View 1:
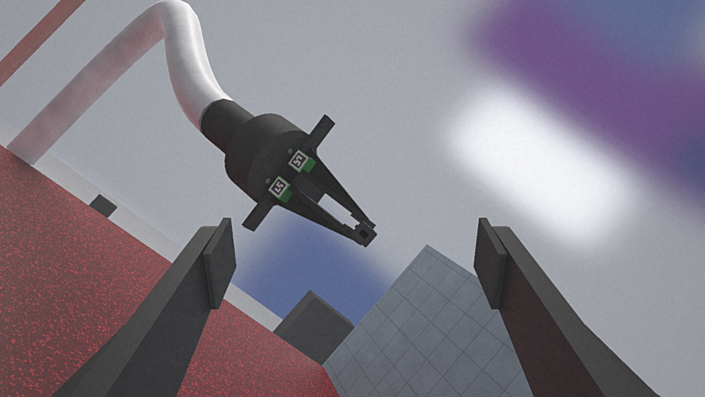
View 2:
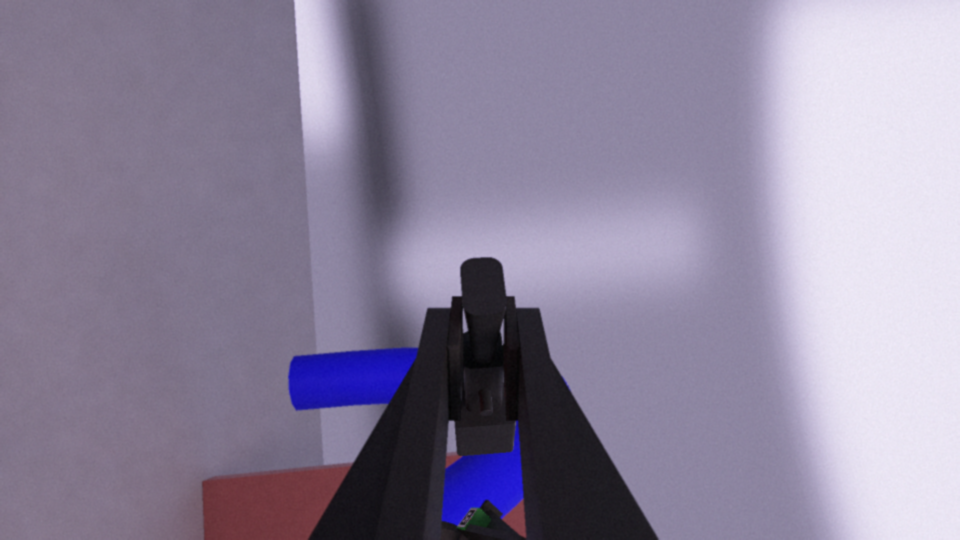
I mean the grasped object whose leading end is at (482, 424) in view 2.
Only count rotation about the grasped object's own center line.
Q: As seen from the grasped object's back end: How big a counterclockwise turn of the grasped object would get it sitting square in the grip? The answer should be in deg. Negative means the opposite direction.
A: -4.6

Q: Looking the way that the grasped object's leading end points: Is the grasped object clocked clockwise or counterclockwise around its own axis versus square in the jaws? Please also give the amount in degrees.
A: counterclockwise, 4.6°

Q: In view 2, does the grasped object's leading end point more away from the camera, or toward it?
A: away

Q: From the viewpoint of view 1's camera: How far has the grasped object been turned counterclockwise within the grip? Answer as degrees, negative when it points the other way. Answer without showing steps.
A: -4.6

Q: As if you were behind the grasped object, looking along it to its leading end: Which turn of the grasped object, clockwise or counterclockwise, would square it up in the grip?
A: clockwise
